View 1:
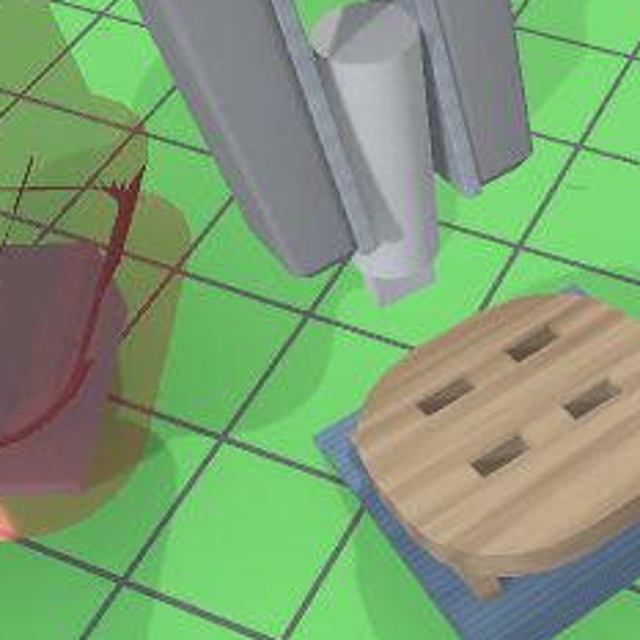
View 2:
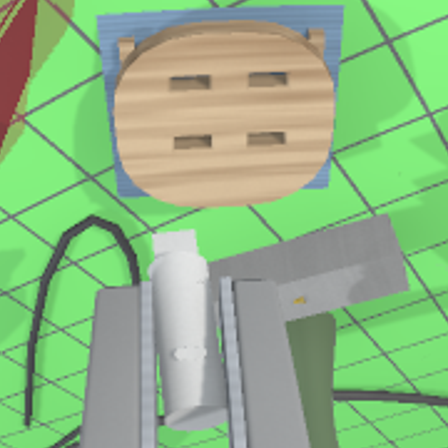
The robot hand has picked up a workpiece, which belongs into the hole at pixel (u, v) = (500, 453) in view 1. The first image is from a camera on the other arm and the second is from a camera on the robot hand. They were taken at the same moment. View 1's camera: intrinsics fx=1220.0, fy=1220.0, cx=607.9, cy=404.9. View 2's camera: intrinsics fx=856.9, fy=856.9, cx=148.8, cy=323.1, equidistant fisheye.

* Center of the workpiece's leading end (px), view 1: [401, 288]
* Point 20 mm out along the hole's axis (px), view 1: [469, 345]
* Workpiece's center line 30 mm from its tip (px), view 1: [370, 69]
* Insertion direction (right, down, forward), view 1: [0.12, 0.67, 0.74]
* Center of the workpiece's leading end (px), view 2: [173, 236]
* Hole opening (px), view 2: [192, 143]
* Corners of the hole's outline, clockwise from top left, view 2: [173, 138], [211, 136], [211, 148], [174, 150]
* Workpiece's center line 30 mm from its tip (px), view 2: [194, 394]
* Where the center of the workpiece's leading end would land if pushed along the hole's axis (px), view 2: [168, 131]
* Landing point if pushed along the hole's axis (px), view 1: [457, 457]

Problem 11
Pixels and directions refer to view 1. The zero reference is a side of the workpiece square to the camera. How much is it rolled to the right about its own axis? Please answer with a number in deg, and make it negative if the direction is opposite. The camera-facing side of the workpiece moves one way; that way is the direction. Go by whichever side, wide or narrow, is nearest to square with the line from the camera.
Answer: +25

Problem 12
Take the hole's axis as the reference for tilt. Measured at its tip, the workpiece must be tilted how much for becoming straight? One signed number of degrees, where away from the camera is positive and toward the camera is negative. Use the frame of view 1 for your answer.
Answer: -8°

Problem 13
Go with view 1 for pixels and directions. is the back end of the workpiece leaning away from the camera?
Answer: no

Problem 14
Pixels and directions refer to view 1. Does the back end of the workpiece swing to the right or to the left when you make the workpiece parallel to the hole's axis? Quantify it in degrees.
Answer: Left, 7°

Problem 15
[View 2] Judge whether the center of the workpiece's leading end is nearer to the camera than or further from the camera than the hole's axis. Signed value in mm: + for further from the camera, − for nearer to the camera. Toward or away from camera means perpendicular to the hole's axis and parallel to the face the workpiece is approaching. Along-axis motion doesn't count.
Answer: -3.4

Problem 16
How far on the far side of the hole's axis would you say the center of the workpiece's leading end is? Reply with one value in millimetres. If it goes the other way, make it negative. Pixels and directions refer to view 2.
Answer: -3.4
